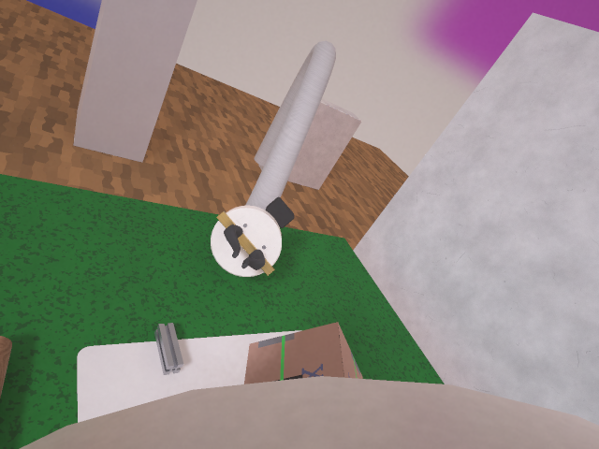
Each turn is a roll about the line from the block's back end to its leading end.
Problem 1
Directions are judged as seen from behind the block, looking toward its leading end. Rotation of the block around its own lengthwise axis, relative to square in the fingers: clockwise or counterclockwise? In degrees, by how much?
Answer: counterclockwise, 19 deg
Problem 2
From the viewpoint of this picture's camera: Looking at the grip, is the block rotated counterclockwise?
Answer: yes
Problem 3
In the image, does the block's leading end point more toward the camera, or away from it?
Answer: away
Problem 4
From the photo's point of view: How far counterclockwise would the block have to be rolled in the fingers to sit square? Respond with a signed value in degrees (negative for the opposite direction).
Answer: -19
